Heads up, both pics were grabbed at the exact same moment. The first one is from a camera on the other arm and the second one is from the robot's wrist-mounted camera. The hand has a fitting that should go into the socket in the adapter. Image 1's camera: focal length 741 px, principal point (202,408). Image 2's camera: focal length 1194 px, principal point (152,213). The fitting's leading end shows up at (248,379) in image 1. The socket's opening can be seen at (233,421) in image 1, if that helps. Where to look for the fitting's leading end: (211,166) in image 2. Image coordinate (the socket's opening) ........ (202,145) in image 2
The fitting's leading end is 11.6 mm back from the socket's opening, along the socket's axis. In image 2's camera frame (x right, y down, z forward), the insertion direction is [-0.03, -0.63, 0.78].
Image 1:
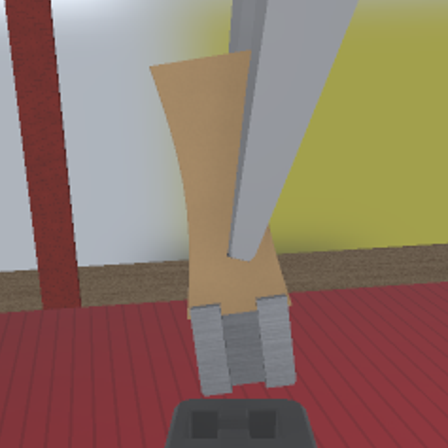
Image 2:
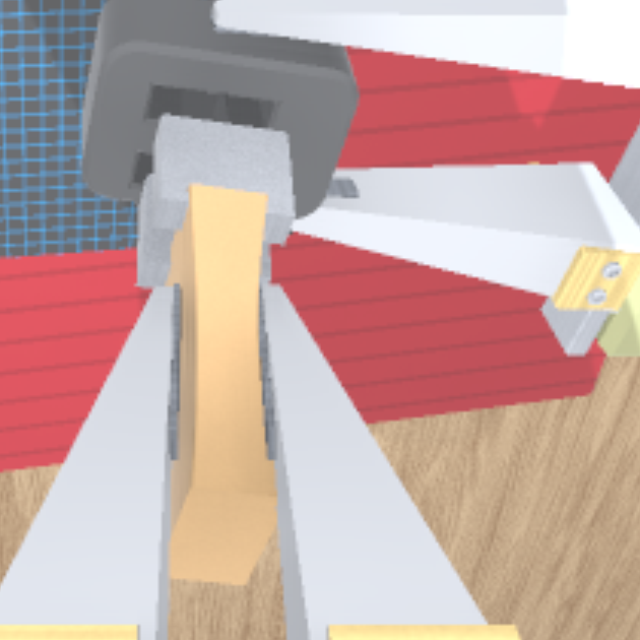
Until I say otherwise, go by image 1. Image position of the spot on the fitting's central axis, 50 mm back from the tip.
(222,179)
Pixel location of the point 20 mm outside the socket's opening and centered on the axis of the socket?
(234,347)
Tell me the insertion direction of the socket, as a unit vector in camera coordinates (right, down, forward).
[0.01, 0.95, 0.31]
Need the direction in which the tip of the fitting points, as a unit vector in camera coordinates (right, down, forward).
[0.14, 0.95, 0.27]
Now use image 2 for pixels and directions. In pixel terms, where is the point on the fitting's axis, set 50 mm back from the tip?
(216,388)
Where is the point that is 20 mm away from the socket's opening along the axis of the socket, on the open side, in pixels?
(209,209)
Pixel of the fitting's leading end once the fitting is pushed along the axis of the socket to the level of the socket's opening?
(206,130)
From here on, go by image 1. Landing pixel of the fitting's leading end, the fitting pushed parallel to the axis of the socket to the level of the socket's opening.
(247,422)
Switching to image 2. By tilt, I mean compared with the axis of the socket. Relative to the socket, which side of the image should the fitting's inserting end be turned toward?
Left
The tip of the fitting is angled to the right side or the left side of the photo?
It is angled to the right side.
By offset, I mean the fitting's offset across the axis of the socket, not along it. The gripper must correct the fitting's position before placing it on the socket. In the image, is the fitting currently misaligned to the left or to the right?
To the right
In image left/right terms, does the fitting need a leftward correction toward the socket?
Yes
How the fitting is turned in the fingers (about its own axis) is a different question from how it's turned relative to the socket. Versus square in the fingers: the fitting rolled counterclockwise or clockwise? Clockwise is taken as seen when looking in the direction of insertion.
clockwise
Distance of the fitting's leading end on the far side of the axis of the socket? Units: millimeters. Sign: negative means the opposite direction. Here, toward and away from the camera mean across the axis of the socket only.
-4
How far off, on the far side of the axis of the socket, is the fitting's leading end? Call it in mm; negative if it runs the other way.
-4
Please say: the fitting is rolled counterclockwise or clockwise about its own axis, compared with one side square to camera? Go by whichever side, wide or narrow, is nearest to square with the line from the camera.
clockwise
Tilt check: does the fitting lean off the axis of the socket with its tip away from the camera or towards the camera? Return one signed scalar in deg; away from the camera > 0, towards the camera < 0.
-7
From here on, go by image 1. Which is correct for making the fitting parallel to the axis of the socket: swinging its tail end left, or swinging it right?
right
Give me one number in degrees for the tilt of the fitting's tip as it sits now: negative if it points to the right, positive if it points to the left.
-8°
